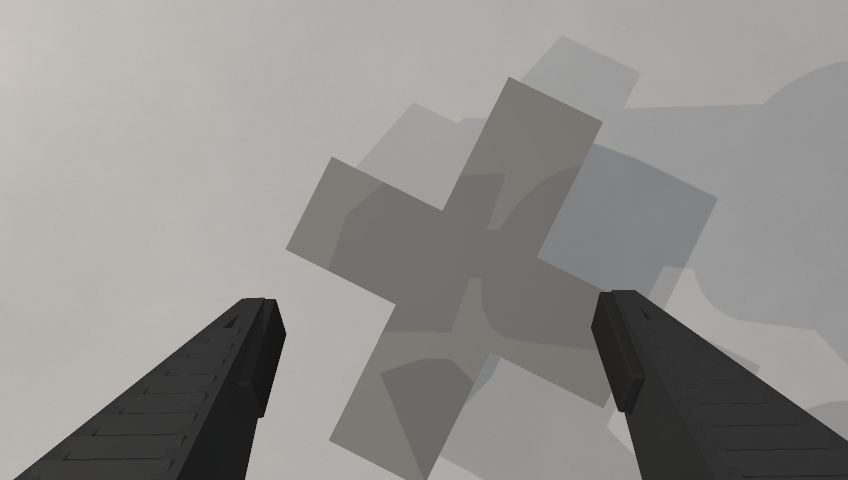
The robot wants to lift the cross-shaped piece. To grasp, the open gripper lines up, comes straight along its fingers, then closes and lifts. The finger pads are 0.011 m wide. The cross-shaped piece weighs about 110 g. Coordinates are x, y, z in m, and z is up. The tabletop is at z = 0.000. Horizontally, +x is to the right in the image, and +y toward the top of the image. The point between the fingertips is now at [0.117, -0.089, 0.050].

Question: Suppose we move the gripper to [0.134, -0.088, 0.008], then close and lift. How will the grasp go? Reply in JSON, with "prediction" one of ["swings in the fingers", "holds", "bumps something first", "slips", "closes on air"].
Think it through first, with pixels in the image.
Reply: Open fingertips: [381, 293] and [608, 288]
Their height above the table: 0.008 m
Way in: a finger hits the cross-shaped piece at [352, 392].
Answer: {"prediction": "bumps something first"}

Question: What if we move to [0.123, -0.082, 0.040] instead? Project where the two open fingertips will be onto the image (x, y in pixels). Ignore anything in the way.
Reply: [319, 280] and [606, 274]

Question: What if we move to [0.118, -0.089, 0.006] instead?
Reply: [330, 297] and [554, 293]

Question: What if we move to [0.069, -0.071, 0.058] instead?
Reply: [31, 228] and [360, 220]

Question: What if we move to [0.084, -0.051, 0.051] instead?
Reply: [128, 139] and [438, 131]

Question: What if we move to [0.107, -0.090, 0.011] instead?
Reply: [288, 302] and [517, 297]

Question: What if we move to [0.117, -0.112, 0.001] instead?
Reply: [329, 370] and [545, 366]

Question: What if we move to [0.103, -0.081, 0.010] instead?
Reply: [275, 271] and [503, 266]
